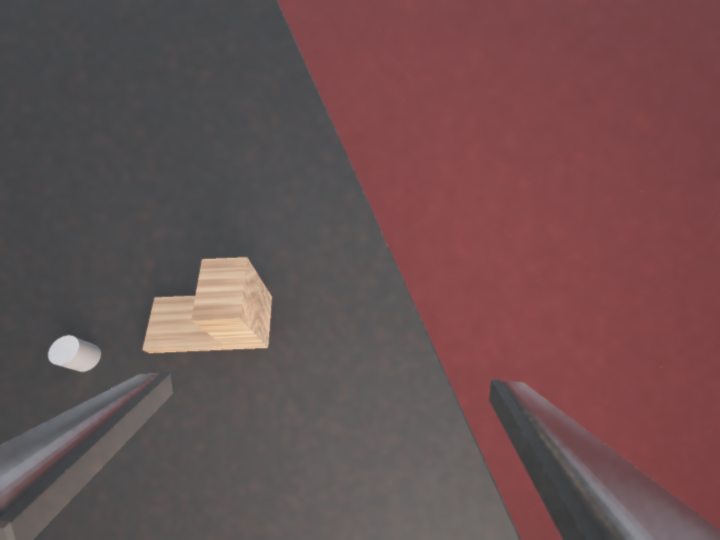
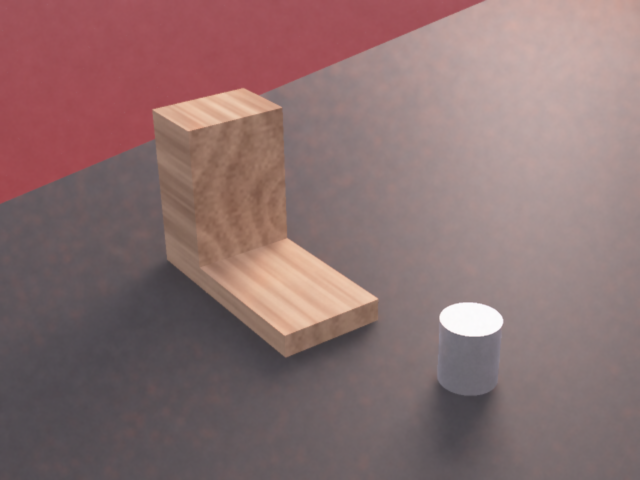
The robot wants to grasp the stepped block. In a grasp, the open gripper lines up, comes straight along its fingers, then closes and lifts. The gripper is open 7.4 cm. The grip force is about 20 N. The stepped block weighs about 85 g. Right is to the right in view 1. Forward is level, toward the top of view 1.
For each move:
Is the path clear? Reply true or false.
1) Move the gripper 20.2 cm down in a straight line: true
